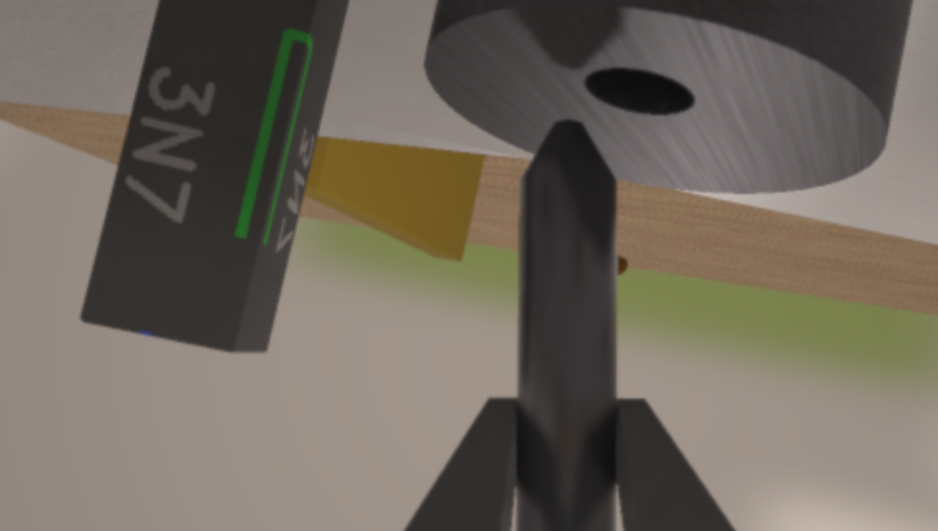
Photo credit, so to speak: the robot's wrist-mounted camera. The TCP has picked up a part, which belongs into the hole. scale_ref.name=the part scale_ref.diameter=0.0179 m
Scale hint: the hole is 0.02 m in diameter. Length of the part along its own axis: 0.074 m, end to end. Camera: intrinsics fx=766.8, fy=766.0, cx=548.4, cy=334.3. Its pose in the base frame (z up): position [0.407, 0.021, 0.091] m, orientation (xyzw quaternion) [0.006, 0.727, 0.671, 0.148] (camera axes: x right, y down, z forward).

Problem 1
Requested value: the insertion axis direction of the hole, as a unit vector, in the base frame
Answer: [0.00, 0.00, -1.00]
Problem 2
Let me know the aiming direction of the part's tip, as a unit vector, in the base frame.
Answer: [0.20, -0.04, -0.98]
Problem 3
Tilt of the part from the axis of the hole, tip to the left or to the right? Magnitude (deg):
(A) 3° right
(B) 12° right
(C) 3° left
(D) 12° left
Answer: D
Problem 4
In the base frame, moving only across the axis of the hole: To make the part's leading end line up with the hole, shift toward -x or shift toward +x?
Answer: -x
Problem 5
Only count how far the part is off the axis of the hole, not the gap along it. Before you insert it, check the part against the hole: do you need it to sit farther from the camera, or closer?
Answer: Closer
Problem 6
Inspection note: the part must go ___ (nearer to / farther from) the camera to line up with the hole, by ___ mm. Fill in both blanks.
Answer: Nearer to, 4.9 mm
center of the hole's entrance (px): (639, 92)
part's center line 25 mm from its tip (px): (567, 259)
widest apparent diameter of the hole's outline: 112 px
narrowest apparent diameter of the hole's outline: 44 px
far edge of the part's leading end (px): (567, 129)
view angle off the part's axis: 71°
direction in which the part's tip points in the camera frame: [0.01, -1.00, 0.06]
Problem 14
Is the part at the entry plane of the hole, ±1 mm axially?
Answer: no
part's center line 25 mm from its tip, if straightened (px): (539, 256)
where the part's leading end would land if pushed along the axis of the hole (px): (575, 90)
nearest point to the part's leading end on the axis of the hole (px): (631, 128)
